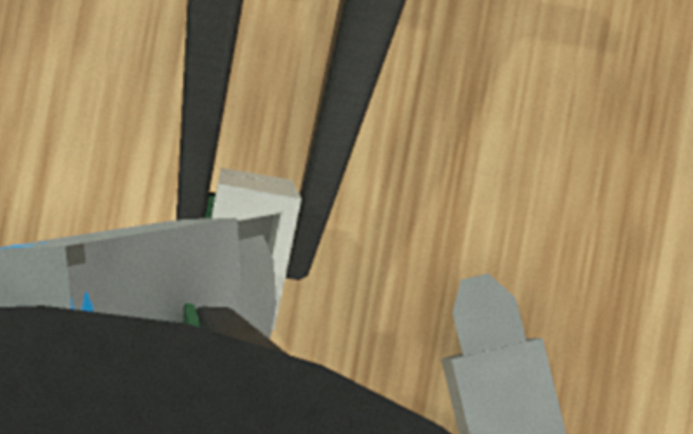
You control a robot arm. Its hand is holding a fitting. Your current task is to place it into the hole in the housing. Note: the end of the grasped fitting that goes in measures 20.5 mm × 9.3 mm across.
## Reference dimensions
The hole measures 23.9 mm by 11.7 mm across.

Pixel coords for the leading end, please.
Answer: [266, 282]
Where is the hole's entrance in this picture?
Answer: [246, 259]
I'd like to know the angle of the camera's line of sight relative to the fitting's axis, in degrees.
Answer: 27
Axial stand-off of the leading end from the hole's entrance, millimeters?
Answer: Can't tell exactly from nearly end-on: roughly 13 to 36 mm. A side view would settle it.
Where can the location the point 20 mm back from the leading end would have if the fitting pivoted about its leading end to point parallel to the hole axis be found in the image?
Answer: [269, 306]
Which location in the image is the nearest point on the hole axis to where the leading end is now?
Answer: [247, 288]
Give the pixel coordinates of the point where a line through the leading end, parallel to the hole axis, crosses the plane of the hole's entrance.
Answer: [262, 254]
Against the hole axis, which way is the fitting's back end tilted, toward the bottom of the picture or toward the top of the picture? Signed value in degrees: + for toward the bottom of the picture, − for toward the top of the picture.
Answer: -3
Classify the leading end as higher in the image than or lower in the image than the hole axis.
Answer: higher
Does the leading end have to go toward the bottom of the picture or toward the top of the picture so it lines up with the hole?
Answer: down
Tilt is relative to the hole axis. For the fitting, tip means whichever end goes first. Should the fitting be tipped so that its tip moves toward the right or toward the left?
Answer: Its tip should move toward the left.
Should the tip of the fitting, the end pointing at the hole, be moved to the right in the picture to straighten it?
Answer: No
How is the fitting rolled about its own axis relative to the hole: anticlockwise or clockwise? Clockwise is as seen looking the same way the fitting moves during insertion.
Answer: anticlockwise
